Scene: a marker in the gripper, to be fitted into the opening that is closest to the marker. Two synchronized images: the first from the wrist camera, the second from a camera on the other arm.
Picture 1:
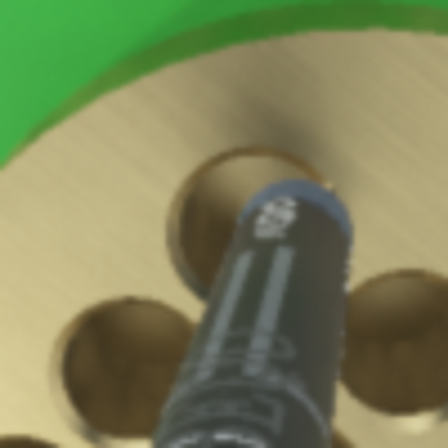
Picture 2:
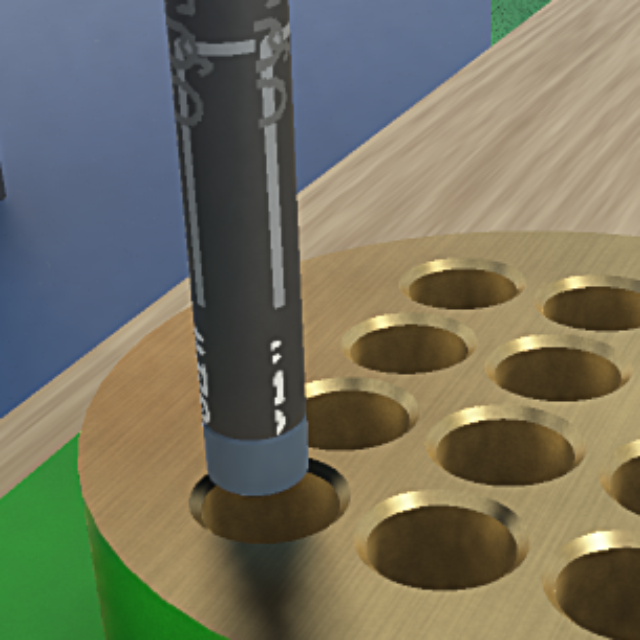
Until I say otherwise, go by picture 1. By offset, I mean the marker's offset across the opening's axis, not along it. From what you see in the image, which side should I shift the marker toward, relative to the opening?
The left
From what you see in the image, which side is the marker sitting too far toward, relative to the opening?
The right
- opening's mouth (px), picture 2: (269, 496)
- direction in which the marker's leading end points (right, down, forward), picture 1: [0.12, -0.24, 0.96]
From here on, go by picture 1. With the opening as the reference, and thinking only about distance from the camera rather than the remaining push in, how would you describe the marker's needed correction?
Further from the camera
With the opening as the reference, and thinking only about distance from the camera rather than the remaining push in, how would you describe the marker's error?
Closer to the camera than the target
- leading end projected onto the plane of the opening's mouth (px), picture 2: (258, 478)
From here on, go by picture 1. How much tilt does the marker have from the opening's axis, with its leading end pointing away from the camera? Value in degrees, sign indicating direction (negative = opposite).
0
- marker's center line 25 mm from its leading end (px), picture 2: (250, 353)
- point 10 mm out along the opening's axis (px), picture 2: (265, 449)
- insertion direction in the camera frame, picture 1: [0.04, -0.24, 0.97]
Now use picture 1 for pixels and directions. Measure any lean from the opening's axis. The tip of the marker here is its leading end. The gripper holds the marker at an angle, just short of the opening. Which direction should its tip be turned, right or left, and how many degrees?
Left, 5 degrees
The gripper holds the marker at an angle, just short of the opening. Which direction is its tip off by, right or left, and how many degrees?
Right, 5 degrees
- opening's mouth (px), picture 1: (255, 234)
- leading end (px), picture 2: (257, 468)
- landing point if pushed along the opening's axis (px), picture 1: (296, 230)
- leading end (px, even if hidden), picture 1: (296, 234)
